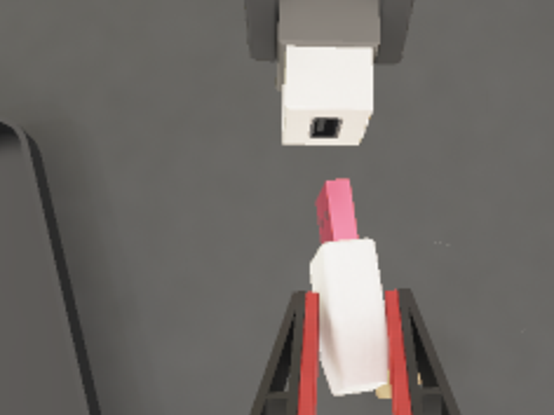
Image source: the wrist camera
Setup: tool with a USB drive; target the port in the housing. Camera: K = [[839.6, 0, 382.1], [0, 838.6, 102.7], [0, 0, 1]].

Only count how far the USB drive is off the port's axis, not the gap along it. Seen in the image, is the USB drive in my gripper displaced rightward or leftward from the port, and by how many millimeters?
Rightward, 1.2 mm
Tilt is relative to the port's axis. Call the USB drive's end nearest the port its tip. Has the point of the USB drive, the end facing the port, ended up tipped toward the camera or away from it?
Away from it
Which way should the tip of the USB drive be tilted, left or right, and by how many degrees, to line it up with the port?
Right, 7.0 degrees
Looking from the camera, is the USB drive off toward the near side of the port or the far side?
Near side
